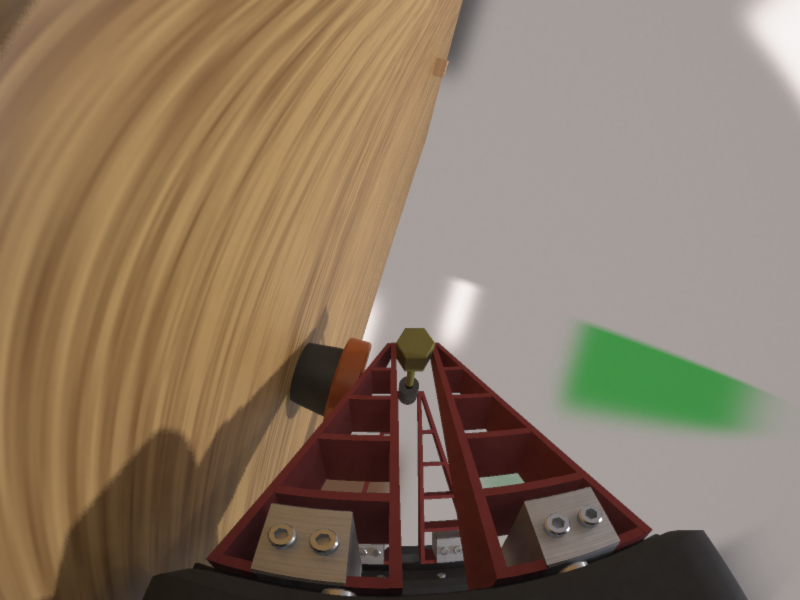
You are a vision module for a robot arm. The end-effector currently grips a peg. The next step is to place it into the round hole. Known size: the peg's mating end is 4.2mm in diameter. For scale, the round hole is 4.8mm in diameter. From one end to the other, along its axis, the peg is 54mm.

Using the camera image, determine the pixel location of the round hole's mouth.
(409, 385)
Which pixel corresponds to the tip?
(409, 383)
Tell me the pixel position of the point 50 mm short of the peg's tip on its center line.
(414, 347)
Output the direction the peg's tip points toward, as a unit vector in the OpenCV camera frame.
[-0.02, 0.55, 0.83]
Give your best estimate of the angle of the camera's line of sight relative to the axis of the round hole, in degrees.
19°
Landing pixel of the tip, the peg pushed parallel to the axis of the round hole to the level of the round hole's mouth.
(408, 389)
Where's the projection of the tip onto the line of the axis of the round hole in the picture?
(410, 378)
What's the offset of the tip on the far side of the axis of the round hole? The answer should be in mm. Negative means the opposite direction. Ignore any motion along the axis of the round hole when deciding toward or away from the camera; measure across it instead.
-2.8
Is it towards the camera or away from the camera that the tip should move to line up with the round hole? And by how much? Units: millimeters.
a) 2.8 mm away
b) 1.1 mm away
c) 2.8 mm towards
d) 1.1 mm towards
a
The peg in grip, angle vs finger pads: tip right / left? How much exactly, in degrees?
0°
